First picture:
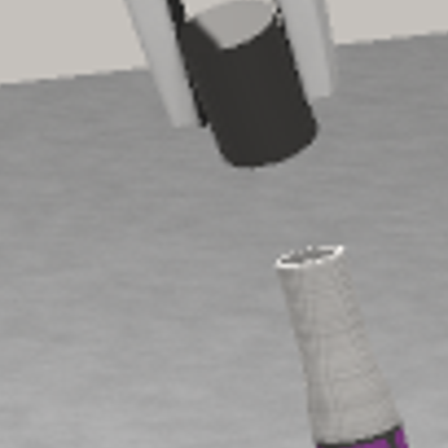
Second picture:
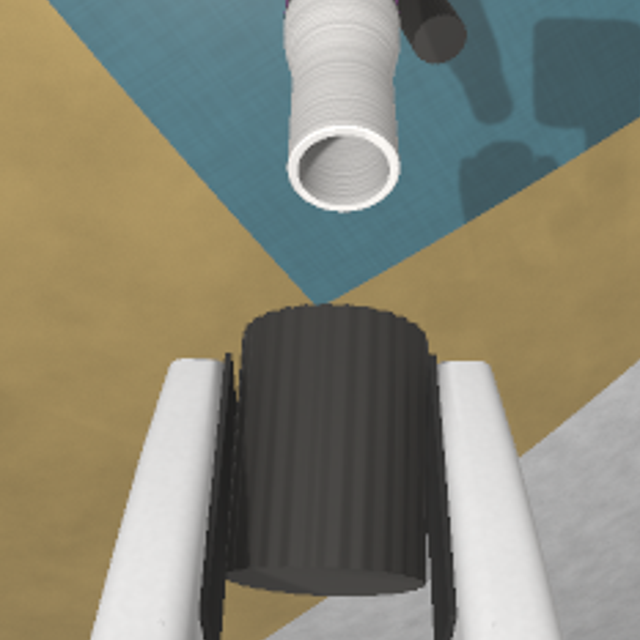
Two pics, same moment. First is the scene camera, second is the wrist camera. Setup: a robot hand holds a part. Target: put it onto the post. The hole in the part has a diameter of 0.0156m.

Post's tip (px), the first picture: (309, 255)
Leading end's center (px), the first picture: (269, 140)
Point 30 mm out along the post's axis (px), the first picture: (269, 109)
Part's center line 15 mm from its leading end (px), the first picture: (244, 76)
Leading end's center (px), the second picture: (335, 340)
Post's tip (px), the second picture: (343, 171)
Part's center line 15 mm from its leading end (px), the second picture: (329, 472)
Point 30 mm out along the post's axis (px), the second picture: (345, 356)
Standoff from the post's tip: 25 mm
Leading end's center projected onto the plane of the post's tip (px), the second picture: (335, 193)
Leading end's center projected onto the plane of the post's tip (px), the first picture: (302, 260)
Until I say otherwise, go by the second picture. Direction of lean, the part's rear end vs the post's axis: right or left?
Left
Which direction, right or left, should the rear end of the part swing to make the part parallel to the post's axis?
Right
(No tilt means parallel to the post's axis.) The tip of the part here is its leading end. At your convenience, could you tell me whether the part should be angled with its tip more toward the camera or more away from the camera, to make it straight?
Away
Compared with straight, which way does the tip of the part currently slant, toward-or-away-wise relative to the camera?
Toward the camera
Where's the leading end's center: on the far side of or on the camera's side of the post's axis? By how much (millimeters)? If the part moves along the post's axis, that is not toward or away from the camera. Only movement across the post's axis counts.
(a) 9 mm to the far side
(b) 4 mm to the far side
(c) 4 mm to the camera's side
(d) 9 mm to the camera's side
b
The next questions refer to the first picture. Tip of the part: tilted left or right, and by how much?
Right by 5°
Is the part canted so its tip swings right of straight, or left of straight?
Right
